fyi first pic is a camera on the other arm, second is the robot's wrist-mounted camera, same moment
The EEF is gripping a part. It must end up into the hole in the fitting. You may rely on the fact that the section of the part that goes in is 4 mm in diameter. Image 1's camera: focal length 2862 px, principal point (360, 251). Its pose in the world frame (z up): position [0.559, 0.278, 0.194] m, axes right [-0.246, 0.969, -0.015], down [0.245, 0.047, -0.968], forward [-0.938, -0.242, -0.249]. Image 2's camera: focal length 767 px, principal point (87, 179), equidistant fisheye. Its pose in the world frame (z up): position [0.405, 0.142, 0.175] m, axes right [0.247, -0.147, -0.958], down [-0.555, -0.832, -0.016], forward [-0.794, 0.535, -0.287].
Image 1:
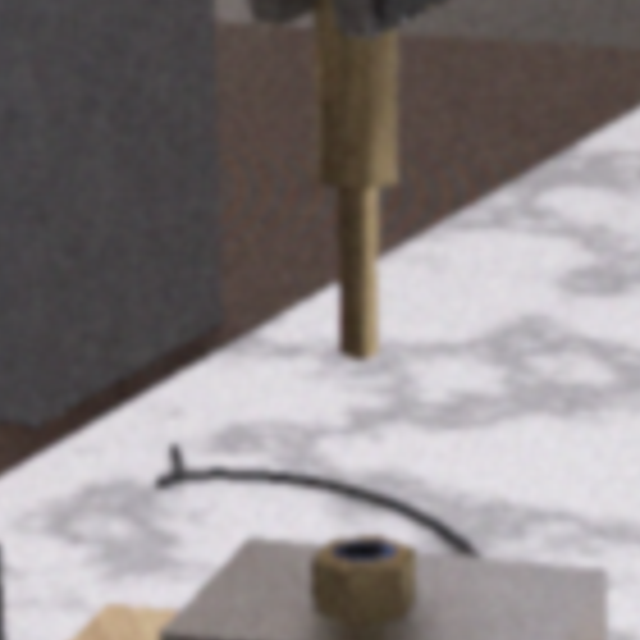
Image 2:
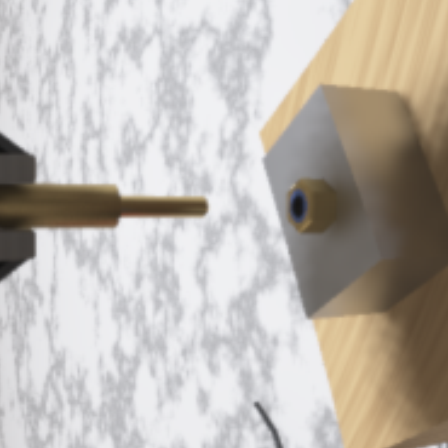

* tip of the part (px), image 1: (359, 356)
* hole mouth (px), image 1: (364, 550)
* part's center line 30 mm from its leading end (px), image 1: (354, 58)
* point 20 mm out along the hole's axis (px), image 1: (361, 360)
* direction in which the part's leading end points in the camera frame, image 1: [0.02, 0.97, 0.25]
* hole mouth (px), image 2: (298, 206)
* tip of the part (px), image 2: (206, 206)
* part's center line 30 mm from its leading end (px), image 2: (48, 206)
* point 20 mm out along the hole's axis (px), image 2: (207, 206)
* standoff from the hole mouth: 20.4 mm
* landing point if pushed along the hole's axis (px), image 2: (298, 206)
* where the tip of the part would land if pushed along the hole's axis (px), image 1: (362, 550)
